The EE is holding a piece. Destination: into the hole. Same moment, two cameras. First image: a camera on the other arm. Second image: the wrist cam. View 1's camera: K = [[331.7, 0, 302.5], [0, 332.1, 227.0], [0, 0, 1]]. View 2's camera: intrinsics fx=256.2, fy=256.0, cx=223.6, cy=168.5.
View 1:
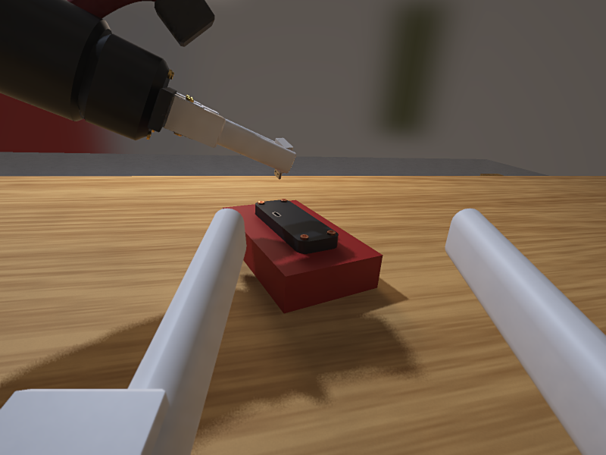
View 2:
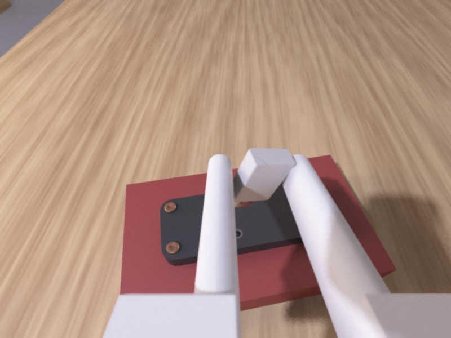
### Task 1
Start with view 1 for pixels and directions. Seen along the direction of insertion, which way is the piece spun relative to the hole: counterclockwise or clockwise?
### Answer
It's spun counterclockwise.

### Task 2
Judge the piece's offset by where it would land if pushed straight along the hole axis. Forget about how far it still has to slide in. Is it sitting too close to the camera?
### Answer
Yes

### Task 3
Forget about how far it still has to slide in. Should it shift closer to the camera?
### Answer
No

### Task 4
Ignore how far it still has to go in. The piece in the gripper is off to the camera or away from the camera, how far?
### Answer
To the camera, 3.1 mm.

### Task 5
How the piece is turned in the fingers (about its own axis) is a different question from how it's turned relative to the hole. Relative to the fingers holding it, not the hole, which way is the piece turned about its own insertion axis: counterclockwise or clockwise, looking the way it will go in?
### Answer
Counterclockwise

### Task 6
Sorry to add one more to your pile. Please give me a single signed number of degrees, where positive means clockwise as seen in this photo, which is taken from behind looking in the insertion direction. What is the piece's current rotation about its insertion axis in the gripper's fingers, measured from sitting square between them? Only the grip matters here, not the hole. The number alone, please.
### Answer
-17

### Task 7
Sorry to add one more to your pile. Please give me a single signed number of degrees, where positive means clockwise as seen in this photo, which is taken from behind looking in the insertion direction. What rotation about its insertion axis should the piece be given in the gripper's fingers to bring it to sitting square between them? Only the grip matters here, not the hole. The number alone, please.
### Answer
17

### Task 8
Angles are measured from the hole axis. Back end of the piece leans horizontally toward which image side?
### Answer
Right

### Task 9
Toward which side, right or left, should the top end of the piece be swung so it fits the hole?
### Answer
left

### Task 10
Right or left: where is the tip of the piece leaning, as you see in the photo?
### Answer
left

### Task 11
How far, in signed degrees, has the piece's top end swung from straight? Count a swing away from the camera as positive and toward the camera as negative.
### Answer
-16°
